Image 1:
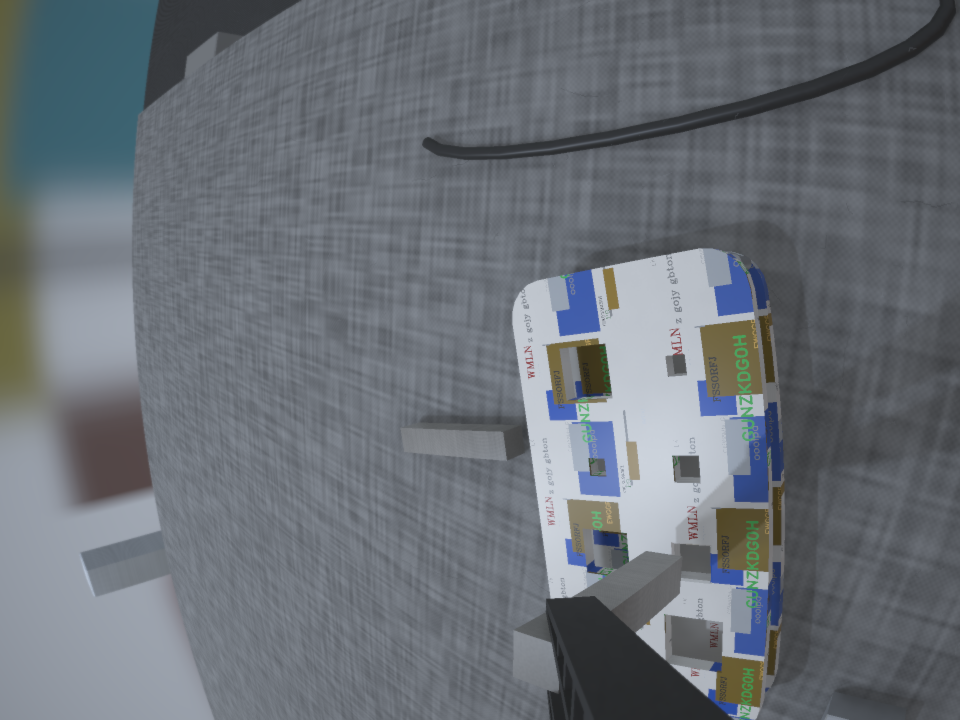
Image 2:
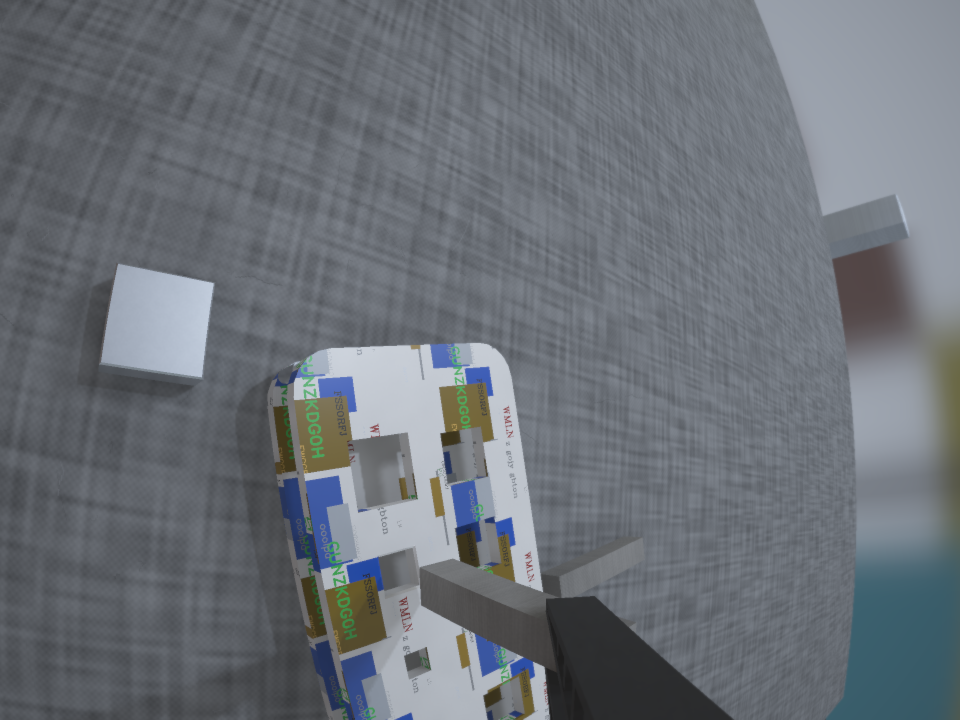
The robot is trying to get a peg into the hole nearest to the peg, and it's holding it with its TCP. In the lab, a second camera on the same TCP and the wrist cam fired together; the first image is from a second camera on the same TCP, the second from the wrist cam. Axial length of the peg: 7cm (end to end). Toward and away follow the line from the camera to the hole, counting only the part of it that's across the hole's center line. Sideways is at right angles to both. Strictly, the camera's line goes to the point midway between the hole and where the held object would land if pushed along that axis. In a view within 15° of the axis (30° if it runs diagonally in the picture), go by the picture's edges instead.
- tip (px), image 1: (662, 572)
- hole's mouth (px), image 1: (691, 563)
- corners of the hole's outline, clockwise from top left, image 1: (672, 544), (709, 546), (710, 582), (674, 578)
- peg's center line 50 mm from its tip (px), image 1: (582, 630)
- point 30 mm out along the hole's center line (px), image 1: (656, 605)
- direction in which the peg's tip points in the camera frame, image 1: [0.67, 0.01, 0.74]
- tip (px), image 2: (437, 581)
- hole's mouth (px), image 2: (400, 572)
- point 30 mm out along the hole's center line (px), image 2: (454, 586)
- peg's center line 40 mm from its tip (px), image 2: (527, 621)
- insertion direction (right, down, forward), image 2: [-0.64, 0.17, 0.75]
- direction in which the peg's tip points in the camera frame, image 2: [-0.65, 0.03, 0.76]
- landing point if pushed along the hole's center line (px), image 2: (413, 575)
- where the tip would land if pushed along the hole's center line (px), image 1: (678, 554)
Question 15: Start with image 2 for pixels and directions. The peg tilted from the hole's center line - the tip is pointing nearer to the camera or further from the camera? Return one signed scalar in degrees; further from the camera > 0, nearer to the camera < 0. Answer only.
-4
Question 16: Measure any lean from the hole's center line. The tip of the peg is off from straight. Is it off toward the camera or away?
toward
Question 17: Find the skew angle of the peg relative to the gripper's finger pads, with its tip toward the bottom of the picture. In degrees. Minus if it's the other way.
0
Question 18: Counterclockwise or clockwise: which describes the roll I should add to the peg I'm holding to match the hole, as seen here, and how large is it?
Counterclockwise, 3°.
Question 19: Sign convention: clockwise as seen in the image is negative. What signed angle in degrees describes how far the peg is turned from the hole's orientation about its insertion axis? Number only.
-3
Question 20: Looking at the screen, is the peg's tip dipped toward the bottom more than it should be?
No
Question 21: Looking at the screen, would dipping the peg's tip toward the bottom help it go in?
Yes
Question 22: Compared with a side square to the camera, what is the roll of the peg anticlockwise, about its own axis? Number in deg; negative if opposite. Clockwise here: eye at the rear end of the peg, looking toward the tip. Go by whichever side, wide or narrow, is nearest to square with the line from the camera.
34
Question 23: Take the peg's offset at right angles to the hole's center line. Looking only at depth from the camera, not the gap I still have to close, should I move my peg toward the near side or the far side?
Toward the near side.
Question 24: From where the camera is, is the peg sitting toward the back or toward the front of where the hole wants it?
back
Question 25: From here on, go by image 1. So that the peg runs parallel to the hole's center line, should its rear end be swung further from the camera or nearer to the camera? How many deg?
further, 7°
